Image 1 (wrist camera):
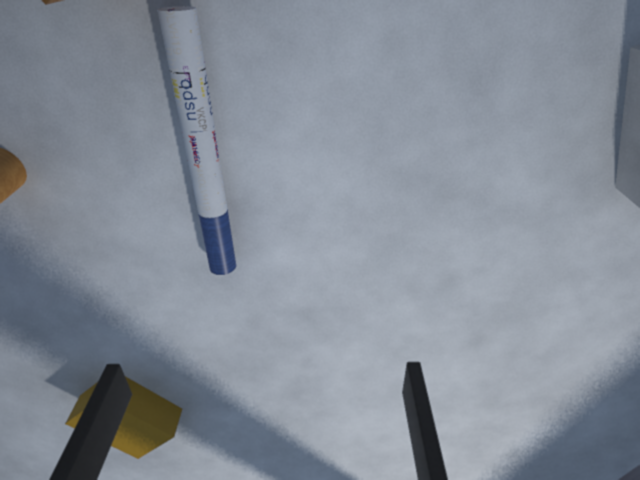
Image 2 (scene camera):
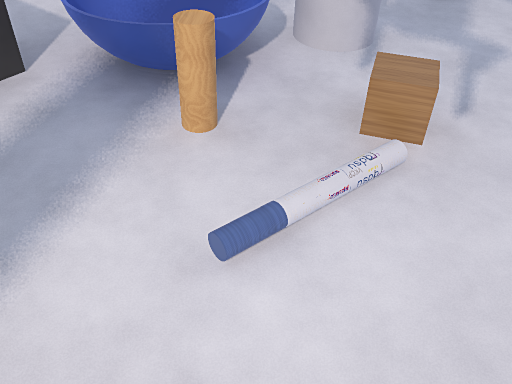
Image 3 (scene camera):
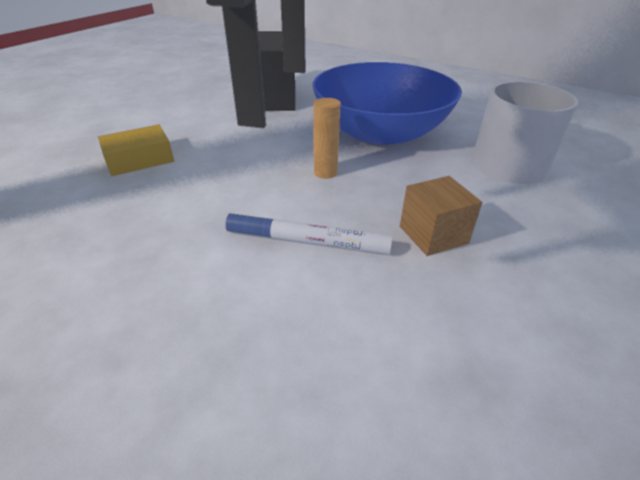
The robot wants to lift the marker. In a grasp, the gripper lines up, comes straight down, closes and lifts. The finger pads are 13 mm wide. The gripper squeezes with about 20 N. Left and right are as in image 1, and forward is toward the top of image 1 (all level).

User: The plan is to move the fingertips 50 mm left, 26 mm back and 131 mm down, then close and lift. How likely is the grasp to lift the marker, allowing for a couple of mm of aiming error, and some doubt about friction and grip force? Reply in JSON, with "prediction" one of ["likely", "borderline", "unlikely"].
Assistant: {"prediction": "borderline"}

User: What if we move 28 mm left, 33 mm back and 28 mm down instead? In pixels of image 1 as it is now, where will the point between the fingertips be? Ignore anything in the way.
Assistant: (201, 373)

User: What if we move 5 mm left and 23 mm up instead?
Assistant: (233, 460)

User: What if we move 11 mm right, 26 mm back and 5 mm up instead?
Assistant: (306, 447)

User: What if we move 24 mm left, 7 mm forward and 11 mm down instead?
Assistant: (182, 329)

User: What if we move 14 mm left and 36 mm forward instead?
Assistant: (192, 275)

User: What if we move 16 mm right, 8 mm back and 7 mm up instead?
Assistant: (324, 418)

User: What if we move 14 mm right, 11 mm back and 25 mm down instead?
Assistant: (315, 338)
